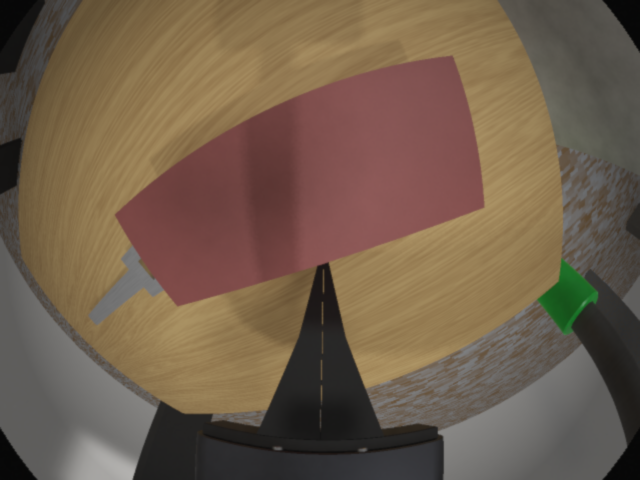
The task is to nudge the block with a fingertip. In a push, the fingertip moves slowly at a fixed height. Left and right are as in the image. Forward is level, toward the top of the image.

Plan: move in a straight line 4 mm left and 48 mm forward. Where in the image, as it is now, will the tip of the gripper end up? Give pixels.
(316, 182)

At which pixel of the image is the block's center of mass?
(284, 184)

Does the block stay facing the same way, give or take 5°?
No

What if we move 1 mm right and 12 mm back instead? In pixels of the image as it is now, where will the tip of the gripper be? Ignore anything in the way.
(325, 277)

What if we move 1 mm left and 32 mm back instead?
(321, 301)

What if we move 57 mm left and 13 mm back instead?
(236, 276)

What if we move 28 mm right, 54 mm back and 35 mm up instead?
(366, 361)

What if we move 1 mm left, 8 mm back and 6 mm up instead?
(322, 279)

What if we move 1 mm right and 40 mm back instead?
(324, 310)
